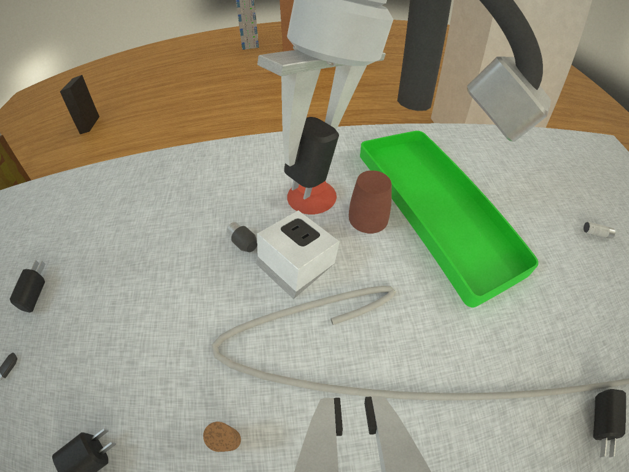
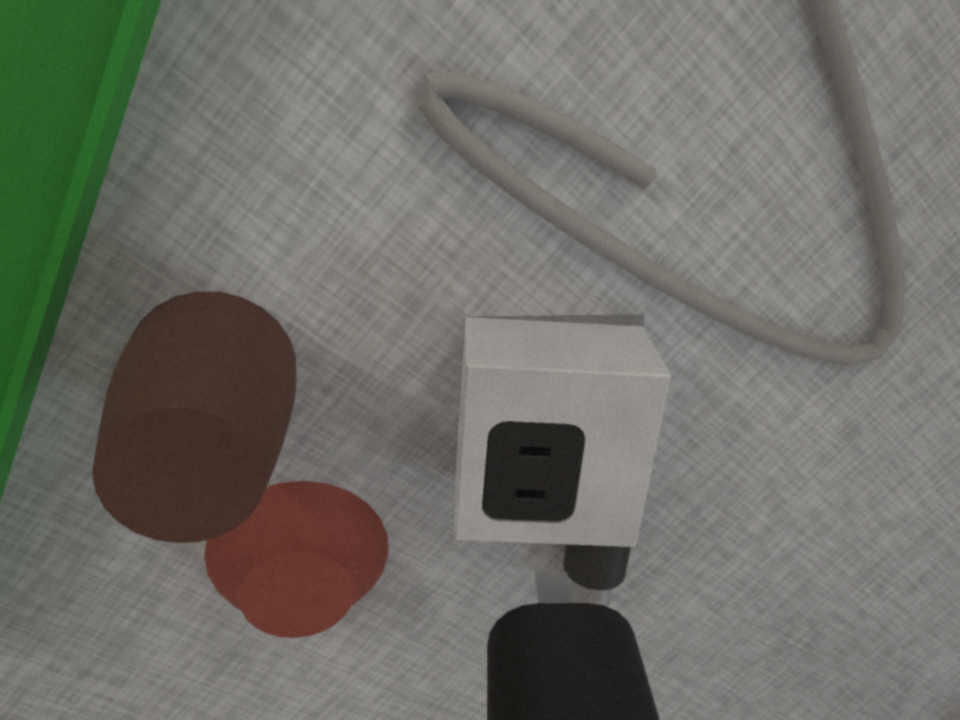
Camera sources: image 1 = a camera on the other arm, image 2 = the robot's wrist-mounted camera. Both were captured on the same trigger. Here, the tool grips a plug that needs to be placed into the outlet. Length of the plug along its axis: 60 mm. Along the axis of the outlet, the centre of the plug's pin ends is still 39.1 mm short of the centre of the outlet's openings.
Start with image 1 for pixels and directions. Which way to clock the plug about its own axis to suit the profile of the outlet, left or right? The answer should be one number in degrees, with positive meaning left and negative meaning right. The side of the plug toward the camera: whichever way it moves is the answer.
4
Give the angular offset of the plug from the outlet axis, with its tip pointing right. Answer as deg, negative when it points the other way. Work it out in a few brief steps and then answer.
Tip at [300, 193]
50 mm back along its center line: [313, 139]
If it were straight, that would be at [306, 136]
The difference has a component of 7.4 px right
At about 1.47 px/mm, that's 7.4 / 1.47 = 5.0 mm
Its rear end leans asin(5.0 / 50) = 6° that way, so its tip points left
=> -6
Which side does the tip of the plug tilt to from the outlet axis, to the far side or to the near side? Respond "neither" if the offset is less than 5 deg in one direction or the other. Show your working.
Tip at [300, 193]
50 mm back along its center line: [313, 139]
If it were straight, that would be at [306, 136]
The difference has a component of 1.7 px to the near side
At about 0.67 px/mm, that's 1.7 / 0.67 = 2.5 mm
Its rear end leans asin(2.5 / 50) = 3° that way, so its tip points to the far side
=> neither
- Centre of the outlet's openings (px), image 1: [300, 231]
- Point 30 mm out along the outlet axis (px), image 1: [303, 204]
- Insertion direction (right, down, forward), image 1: [-0.11, 0.70, 0.71]
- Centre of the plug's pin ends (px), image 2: [549, 601]
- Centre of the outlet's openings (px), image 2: [532, 474]
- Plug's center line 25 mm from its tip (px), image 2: [563, 696]
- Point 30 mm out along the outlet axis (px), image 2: [545, 555]
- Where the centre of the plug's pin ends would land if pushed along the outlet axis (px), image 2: [532, 486]
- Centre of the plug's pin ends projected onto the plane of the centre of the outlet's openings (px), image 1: [297, 229]
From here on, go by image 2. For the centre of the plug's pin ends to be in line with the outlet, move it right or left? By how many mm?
Right, 0.5 mm
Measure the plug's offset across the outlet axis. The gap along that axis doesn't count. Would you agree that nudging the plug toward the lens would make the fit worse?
No
